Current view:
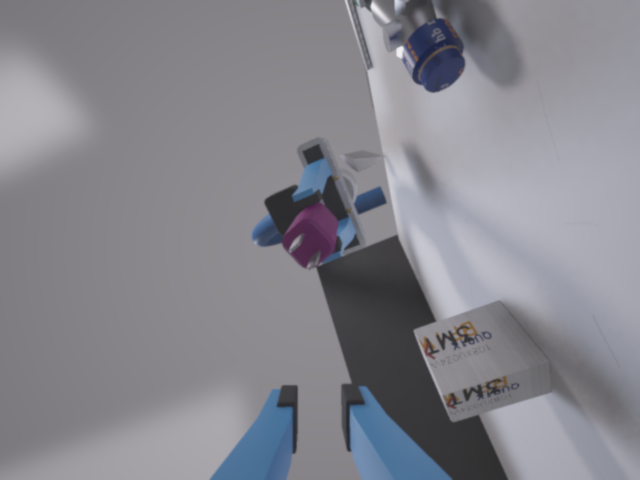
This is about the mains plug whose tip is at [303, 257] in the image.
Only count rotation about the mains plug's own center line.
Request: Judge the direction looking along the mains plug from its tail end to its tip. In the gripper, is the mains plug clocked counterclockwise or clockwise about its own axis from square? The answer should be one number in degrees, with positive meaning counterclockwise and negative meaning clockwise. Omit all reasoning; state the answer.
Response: -19
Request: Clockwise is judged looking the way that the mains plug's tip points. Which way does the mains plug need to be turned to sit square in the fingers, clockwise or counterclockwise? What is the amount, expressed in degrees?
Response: Counterclockwise, 19°
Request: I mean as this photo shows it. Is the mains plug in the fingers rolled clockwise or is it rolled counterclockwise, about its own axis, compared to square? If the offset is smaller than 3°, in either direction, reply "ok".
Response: Counterclockwise
